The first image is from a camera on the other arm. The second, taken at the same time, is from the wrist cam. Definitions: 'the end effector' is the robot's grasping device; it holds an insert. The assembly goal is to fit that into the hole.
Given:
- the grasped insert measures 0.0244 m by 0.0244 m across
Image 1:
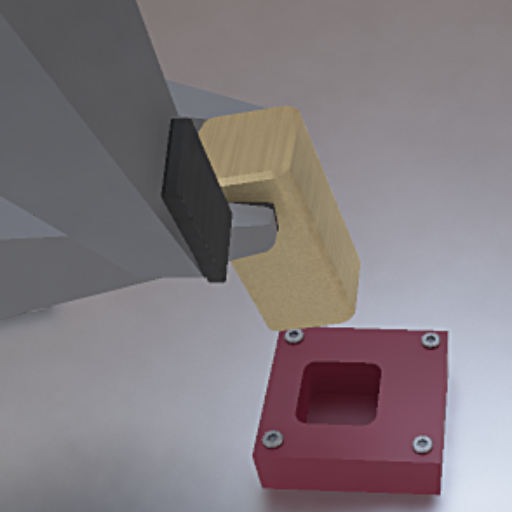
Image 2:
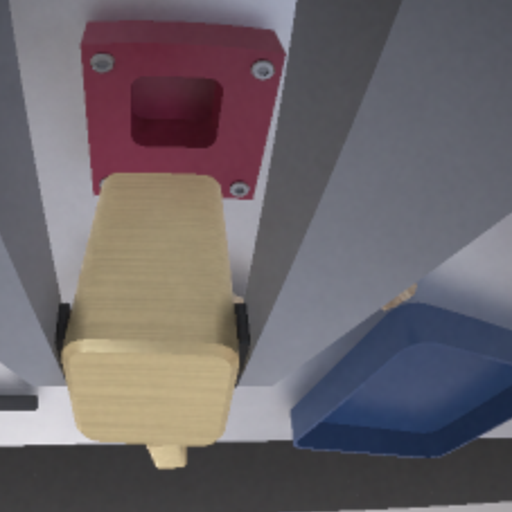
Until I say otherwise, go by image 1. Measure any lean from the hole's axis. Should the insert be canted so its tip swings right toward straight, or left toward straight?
Left

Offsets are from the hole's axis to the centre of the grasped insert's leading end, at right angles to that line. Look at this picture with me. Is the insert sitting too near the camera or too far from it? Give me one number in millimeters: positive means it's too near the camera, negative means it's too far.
+4.2 mm

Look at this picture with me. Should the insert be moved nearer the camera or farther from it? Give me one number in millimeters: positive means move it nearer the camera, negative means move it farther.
-4.2 mm

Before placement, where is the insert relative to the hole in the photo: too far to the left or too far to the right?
It's too far to the left.

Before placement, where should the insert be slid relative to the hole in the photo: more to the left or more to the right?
It should be slid more to the right.

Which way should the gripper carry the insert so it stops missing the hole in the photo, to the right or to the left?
It should carry it to the right.
